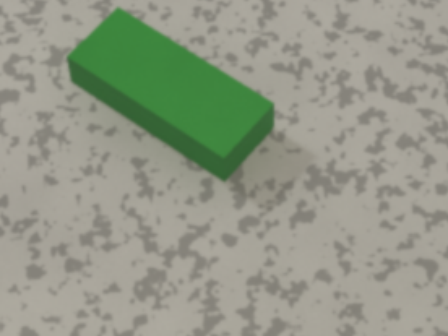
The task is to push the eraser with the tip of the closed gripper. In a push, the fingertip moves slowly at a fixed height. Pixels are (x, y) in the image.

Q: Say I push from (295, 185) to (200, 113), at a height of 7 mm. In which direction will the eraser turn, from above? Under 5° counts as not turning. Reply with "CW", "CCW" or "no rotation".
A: no rotation

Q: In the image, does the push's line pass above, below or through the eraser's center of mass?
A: Through it

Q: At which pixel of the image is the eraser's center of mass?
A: (170, 92)

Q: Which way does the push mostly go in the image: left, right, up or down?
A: left
